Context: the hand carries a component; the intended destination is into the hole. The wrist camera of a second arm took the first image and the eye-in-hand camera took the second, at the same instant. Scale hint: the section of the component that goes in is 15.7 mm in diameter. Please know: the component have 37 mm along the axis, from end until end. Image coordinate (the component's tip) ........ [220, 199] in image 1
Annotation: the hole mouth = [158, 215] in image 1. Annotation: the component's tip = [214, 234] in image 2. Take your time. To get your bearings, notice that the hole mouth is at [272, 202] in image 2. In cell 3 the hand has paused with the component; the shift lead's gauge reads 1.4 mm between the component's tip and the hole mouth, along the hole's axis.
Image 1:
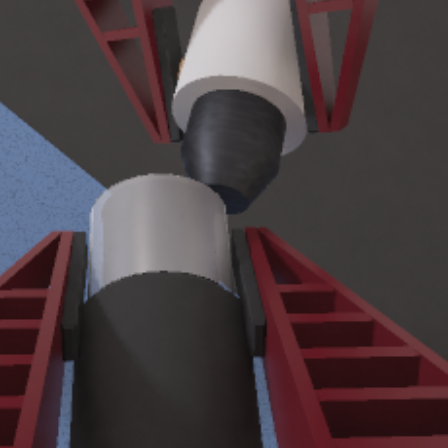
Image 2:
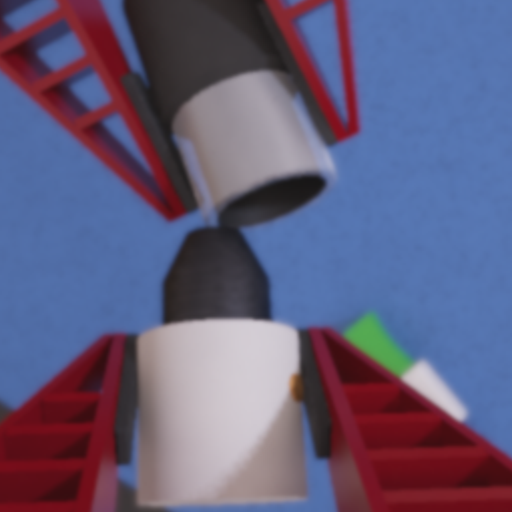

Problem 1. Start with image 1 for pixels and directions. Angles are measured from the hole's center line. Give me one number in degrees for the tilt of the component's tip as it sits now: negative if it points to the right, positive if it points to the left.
+15°
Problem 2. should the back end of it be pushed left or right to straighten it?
left
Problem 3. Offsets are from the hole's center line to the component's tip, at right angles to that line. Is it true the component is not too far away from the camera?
Yes
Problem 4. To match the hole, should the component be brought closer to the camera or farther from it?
Farther
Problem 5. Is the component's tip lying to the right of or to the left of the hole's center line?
right
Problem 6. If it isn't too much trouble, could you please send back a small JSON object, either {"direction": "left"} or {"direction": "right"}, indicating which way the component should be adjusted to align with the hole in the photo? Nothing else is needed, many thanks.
{"direction": "left"}
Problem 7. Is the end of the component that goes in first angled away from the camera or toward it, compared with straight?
away
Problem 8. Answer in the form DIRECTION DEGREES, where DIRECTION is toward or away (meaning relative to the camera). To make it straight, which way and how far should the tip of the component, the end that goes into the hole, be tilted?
toward 6
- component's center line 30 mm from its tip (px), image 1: [253, 53]
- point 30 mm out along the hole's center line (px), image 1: [154, 76]
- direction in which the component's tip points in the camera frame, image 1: [-0.24, 0.75, -0.62]
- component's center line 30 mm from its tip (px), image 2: [221, 447]
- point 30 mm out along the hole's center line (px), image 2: [347, 400]
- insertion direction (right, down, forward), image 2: [-0.31, -0.88, 0.37]
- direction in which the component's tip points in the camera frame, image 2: [-0.03, -0.92, 0.39]
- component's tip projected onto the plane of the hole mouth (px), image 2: [211, 226]
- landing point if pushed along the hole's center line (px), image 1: [221, 206]
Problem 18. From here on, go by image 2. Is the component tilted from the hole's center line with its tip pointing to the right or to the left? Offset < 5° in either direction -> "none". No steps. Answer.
right
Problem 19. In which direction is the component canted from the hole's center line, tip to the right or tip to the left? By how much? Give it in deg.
right, 16°
